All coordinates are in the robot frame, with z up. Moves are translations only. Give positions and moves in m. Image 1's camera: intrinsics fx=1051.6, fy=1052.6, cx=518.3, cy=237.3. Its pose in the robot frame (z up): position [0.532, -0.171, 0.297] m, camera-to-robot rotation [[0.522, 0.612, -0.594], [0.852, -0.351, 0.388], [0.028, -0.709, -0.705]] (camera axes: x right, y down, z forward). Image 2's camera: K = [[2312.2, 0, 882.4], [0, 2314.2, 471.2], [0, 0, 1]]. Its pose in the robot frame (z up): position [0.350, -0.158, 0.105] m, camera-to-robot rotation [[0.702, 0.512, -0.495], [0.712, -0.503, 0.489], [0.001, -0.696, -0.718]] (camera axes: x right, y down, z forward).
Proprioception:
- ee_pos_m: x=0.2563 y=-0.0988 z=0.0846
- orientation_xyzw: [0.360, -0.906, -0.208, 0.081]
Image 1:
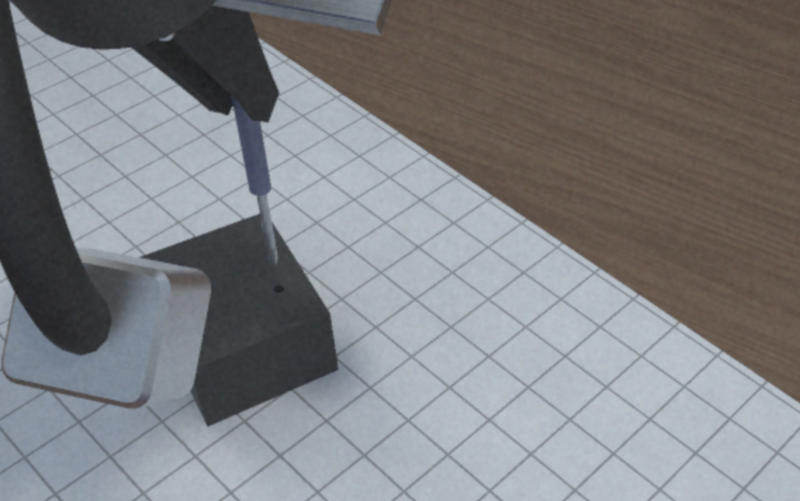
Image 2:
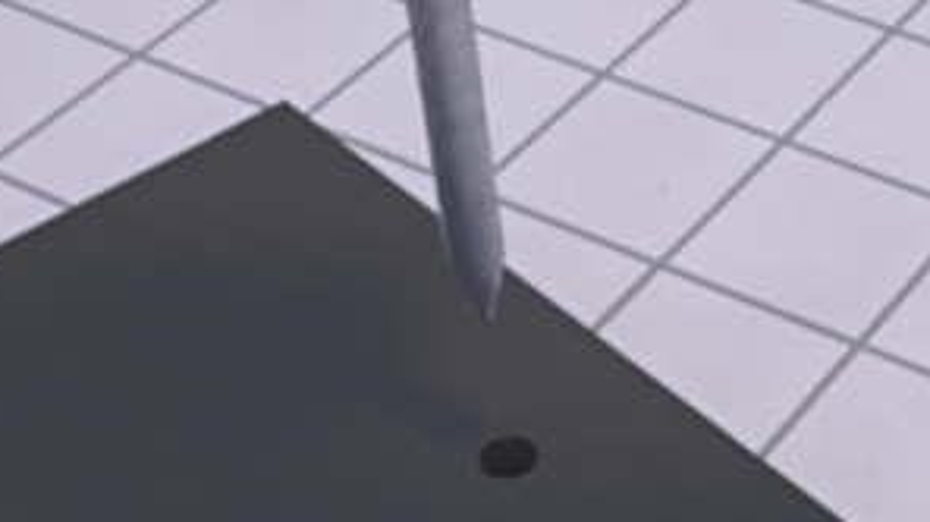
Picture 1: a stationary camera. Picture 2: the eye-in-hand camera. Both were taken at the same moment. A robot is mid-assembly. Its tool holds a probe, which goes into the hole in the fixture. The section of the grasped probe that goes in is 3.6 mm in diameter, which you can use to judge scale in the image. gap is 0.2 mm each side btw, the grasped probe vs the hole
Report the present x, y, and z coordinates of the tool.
x=0.2563 y=-0.0988 z=0.0846

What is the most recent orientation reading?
[0.360, -0.906, -0.208, 0.081]
